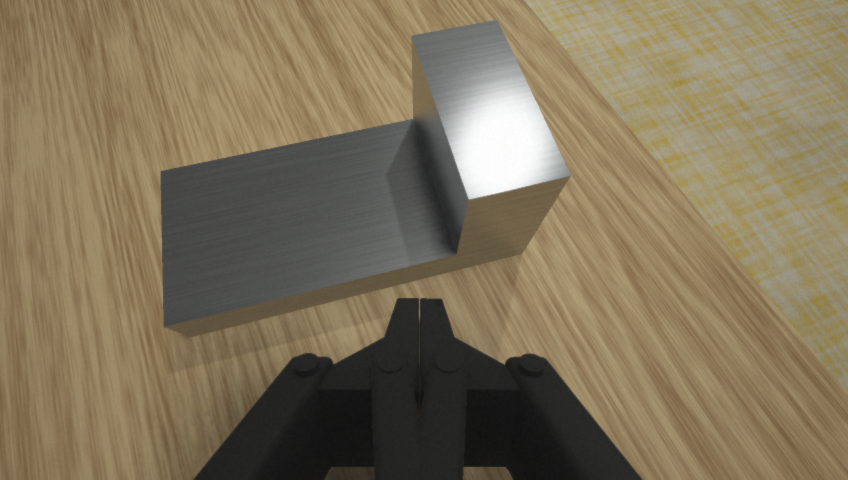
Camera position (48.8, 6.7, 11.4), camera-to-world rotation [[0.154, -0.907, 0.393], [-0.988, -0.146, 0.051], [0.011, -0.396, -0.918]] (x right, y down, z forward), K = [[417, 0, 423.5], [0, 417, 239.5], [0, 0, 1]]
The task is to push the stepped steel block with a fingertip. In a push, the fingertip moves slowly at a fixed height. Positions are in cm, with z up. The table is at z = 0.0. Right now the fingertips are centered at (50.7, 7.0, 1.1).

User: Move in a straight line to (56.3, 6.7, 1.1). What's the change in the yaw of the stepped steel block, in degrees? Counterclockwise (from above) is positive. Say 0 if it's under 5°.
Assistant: 34
